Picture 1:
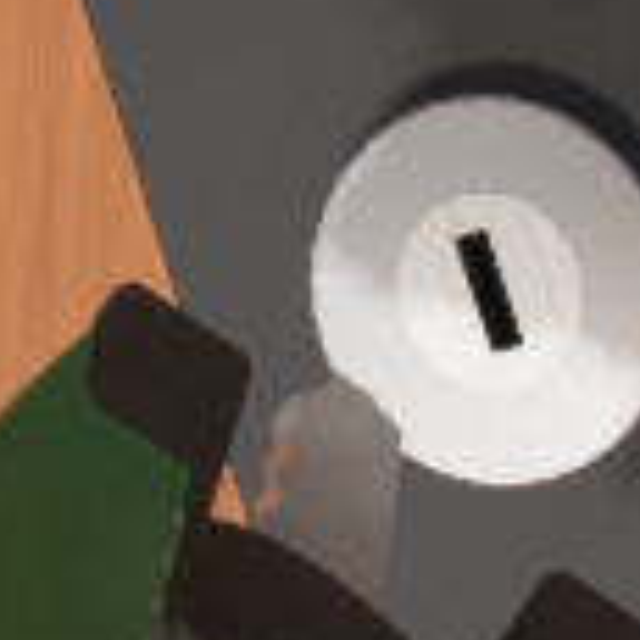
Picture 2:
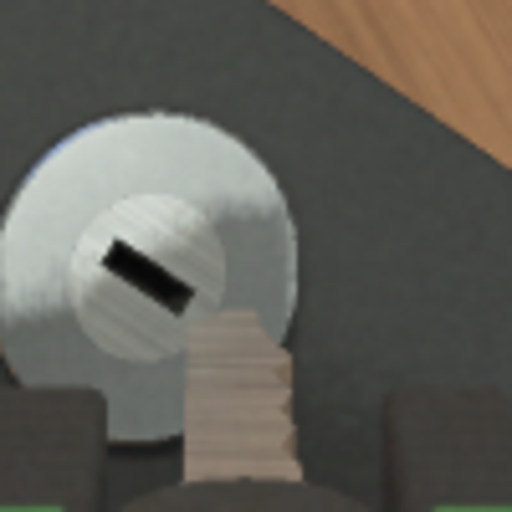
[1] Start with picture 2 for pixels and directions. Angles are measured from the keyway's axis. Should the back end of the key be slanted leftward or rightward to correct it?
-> It should be slanted rightward.
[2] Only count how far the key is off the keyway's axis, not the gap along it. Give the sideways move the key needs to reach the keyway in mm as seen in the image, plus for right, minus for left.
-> -1.6 mm
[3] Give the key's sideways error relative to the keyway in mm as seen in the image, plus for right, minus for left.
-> +1.6 mm
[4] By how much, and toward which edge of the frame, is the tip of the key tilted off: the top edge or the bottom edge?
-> 7° toward the top edge
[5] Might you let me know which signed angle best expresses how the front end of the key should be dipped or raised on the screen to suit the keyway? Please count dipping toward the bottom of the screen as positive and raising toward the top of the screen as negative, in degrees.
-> +7°
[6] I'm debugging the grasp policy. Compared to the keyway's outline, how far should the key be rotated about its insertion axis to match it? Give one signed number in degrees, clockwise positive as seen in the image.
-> 35°
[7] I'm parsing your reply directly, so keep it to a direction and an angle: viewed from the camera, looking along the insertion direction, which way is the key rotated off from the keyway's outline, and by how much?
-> counterclockwise 35°
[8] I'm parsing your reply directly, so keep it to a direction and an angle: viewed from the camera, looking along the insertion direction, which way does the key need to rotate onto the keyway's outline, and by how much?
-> clockwise 35°
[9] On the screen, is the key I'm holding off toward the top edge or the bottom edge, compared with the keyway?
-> top
